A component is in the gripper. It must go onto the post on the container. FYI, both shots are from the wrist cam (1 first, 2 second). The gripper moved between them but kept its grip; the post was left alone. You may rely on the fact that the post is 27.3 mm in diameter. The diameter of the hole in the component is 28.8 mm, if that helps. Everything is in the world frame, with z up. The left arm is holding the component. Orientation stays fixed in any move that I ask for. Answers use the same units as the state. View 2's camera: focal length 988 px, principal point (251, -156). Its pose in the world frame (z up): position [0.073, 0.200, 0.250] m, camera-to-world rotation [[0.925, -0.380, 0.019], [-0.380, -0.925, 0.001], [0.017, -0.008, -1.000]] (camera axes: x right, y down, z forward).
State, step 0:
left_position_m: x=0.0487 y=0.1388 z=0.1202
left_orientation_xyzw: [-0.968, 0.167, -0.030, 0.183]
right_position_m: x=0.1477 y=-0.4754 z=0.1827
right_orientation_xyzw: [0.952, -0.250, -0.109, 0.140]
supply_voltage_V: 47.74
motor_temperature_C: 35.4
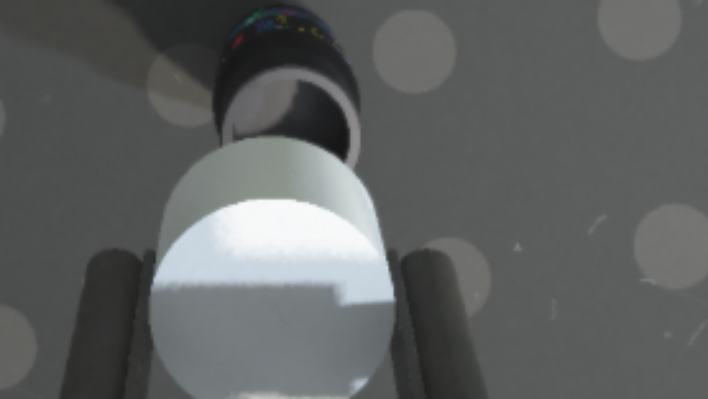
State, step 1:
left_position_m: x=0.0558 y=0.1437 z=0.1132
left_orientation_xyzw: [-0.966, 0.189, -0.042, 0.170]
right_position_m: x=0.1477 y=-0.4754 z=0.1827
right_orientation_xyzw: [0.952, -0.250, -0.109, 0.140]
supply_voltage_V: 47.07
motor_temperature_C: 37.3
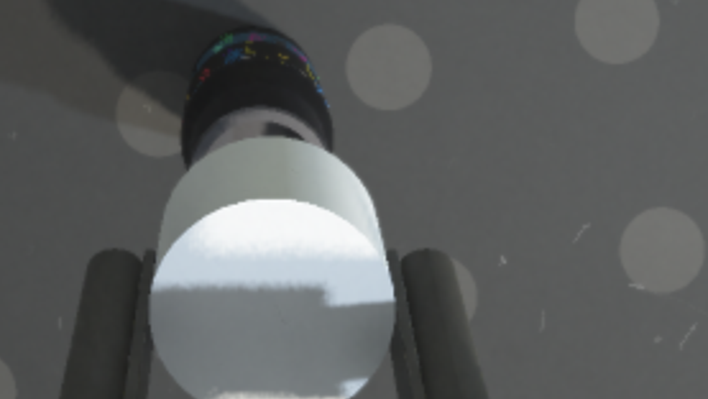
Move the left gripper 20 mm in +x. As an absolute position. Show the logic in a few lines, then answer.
Now at x=0.0558 y=0.1437 z=0.1132
Move by x=0.0200 y=0.0000 z=0.0000
x: 0.0558 + 0.0200 = 0.0758
y: 0.1437 + 0.0000 = 0.1437
z: 0.1132 + 0.0000 = 0.1132
Answer: x=0.0758 y=0.1437 z=0.1132
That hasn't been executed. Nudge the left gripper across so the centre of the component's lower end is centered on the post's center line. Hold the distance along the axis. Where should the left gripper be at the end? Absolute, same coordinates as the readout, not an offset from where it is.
x=0.0540 y=0.1401 z=0.1132
